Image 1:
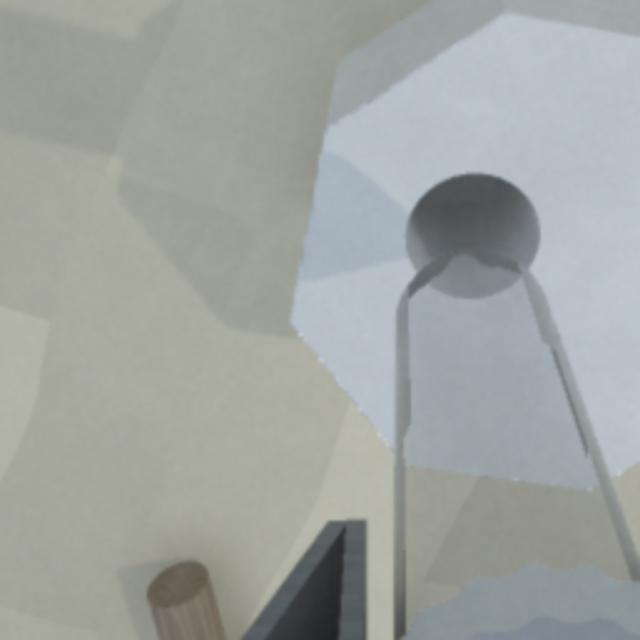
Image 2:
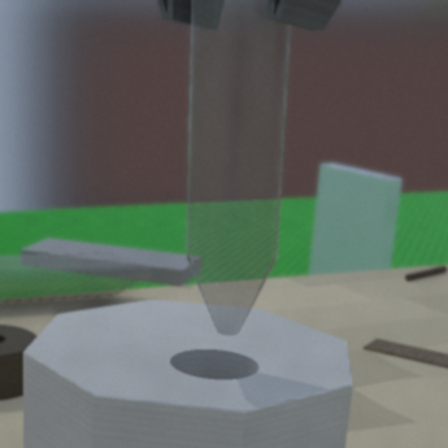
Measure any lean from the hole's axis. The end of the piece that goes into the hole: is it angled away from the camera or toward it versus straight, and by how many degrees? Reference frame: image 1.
Away from the camera, 3.8°
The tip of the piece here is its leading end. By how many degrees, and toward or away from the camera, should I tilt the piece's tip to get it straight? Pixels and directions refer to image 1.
3.8 degrees, toward the camera.
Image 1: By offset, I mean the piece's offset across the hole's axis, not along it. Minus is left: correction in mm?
2.7 mm
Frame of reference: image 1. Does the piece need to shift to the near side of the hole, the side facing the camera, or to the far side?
near
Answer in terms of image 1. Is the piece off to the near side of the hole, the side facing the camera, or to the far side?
far
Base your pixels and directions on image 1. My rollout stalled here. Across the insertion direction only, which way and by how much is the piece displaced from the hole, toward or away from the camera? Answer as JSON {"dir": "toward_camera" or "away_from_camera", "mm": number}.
{"dir": "away_from_camera", "mm": 1.6}
